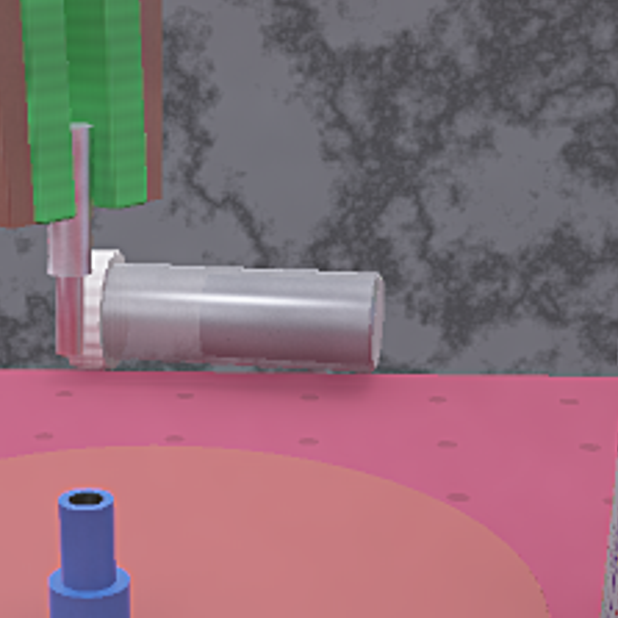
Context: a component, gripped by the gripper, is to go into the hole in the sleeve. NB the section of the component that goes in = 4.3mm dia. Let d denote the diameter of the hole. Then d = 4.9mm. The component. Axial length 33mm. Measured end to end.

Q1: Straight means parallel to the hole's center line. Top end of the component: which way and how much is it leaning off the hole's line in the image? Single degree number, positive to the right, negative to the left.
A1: 2°

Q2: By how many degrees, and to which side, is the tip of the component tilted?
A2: 2° to the left

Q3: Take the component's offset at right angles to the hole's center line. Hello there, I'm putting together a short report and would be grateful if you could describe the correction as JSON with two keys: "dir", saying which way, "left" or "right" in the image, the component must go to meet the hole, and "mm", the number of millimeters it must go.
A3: {"dir": "right", "mm": 2}

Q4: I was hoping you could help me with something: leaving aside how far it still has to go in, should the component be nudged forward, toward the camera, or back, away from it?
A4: forward

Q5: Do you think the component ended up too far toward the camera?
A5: No
